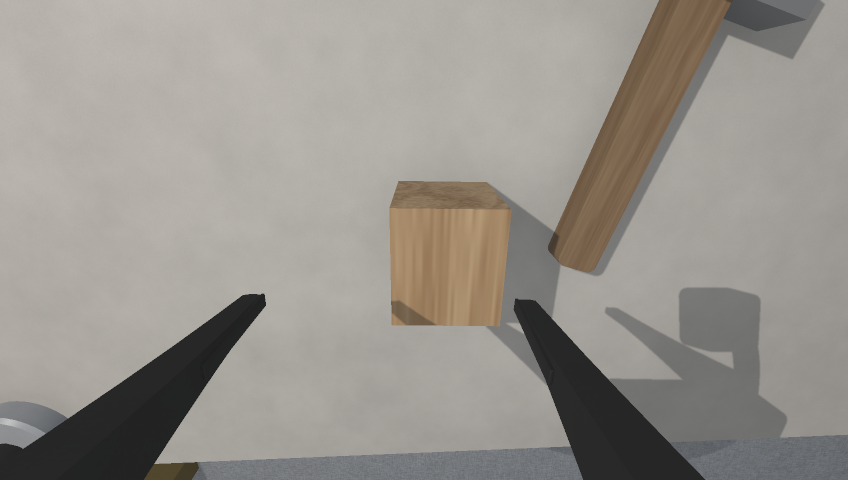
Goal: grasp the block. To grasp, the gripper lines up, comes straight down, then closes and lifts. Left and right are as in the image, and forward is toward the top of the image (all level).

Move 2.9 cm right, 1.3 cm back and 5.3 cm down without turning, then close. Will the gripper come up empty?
Yes
